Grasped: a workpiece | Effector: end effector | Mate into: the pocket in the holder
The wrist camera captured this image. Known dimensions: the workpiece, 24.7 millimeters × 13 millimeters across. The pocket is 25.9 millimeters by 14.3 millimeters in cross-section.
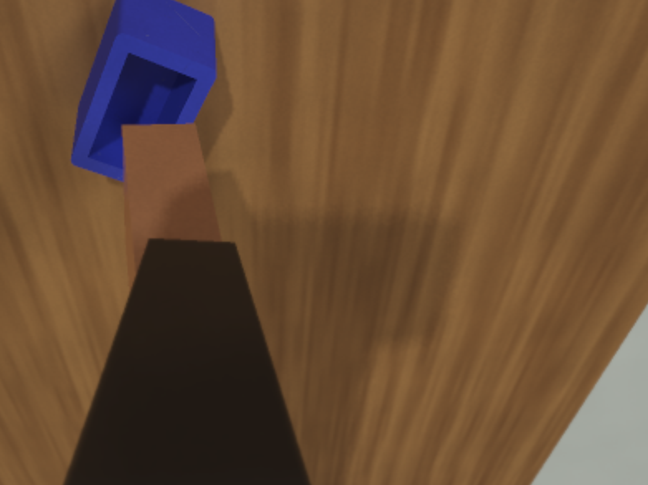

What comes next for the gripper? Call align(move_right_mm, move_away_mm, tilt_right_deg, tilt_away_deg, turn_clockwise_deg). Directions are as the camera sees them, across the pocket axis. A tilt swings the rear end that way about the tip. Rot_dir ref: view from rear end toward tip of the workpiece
align(-4.2, 0.6, -5, 7, 21)
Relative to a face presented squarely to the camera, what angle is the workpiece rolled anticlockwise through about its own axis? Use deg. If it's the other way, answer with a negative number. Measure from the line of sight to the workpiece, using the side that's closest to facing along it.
-8
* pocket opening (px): (139, 120)
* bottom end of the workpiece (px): (157, 184)
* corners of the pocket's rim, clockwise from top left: (128, 52), (197, 79), (149, 178), (87, 157)
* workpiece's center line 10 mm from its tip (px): (162, 215)
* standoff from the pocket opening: 20 mm
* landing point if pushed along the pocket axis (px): (160, 119)
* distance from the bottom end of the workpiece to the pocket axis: 4 mm
